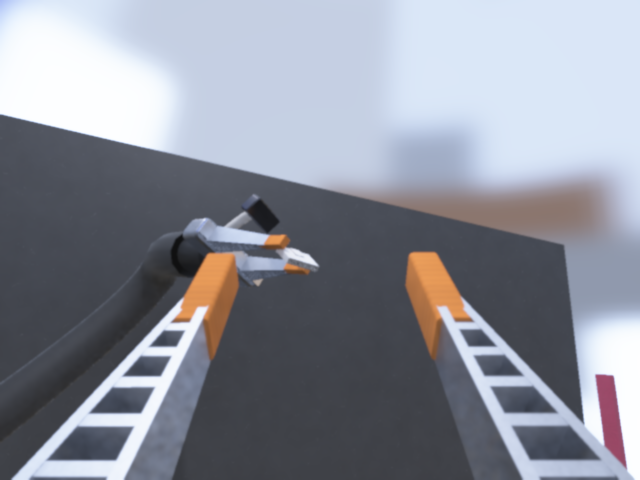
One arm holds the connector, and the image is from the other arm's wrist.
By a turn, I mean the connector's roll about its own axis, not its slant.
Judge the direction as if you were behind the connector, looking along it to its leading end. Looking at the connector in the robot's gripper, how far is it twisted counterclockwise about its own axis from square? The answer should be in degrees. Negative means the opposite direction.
-26
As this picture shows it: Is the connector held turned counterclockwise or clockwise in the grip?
Counterclockwise
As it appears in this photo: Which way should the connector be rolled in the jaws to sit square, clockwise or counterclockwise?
Clockwise
